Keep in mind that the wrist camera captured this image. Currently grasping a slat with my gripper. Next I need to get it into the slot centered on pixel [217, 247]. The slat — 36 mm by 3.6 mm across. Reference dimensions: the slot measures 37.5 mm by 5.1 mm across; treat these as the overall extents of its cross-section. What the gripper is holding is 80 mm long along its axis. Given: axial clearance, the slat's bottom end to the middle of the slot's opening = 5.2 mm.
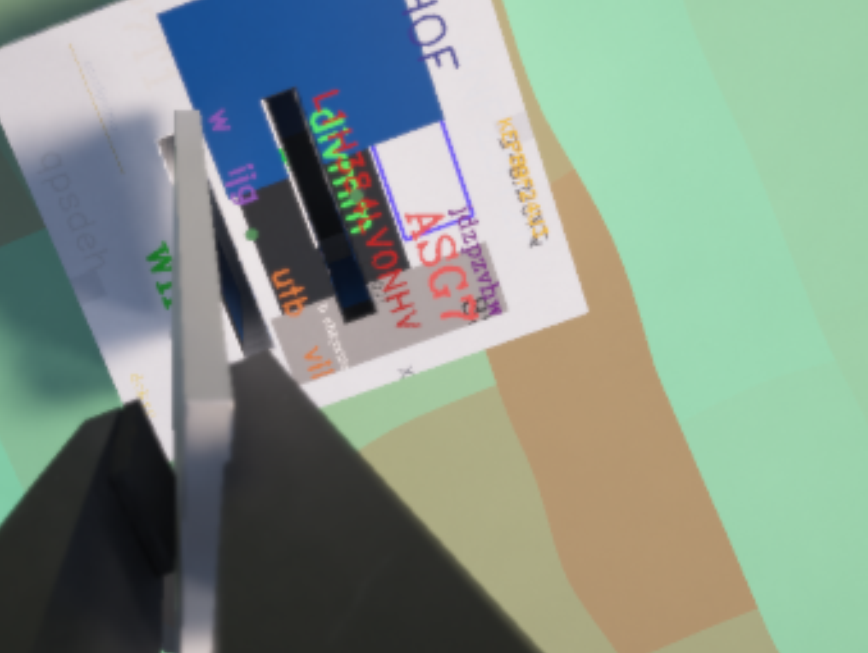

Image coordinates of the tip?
(184, 226)
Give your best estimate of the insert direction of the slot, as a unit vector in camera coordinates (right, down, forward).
[-0.02, -0.25, 0.97]
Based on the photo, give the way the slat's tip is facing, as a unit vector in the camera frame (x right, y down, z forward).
[-0.07, -0.37, 0.93]
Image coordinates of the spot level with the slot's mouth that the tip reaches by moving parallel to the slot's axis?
(185, 217)
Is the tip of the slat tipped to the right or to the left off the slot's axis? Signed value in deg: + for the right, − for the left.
-2.8
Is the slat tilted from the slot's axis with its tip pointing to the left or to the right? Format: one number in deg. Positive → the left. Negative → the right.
2.8
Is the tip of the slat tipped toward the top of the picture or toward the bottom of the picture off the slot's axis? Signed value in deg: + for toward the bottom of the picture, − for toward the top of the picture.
-7.4
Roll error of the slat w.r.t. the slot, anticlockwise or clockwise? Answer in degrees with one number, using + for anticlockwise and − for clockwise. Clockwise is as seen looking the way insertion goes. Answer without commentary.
-22.5
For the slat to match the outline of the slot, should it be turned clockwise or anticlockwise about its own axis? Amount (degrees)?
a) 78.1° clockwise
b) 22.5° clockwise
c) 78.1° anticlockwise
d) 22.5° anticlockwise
d
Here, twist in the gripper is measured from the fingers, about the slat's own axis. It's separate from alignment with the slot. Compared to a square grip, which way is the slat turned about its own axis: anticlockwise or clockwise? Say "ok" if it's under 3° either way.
Clockwise
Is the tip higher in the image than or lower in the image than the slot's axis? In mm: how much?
Higher, 4.7 mm
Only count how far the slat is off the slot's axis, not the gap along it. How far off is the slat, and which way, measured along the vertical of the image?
4.7 mm toward the top
